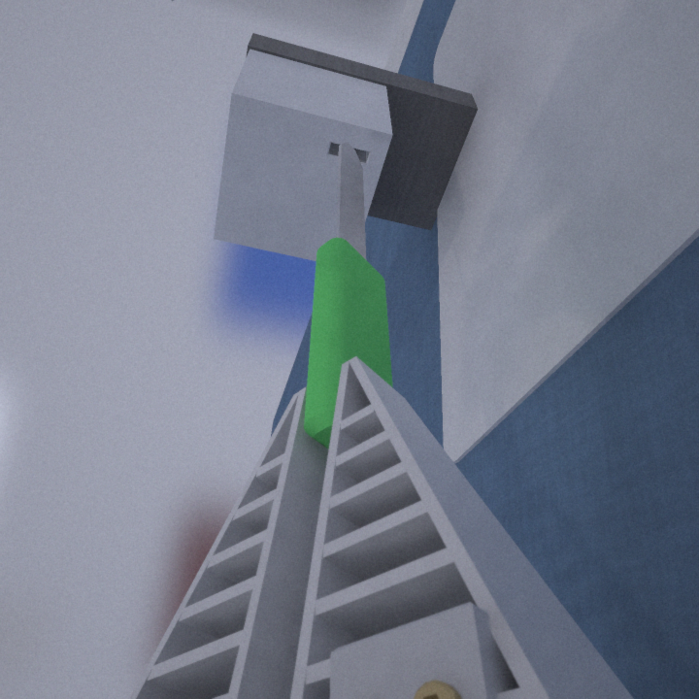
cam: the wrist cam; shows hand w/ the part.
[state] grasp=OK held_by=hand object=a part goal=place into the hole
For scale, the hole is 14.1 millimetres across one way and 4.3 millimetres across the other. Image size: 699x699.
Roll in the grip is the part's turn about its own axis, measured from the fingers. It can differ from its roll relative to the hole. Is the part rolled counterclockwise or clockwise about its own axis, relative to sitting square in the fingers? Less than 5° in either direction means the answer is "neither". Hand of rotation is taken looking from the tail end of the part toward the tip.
neither
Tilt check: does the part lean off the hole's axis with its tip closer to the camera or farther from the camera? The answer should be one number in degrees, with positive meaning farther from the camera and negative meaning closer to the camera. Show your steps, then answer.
If it were straight, the part would be seen about 24° from end-on
It's seen about 24° from end-on
Its tail end leans 24 - 24 = 0°
Answer: 0
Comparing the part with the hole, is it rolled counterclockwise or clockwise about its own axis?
Clockwise
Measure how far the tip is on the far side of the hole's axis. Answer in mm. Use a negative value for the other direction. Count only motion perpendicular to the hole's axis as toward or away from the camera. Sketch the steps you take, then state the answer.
Tip at (350, 146), hole at (348, 153)
Gap along the axis ≈ 6.4 mm
Pushed straight in, it lands at (350, 139)
Its miss has a component of 14.4 px closer to the camera
Scale that way ≈ 2.74 px/mm
Offset = 14.4 / 2.74 = 5.3 mm
Answer: -5.3
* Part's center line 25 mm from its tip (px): (351, 180)
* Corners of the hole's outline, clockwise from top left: (330, 142), (369, 152), (366, 163), (328, 154)
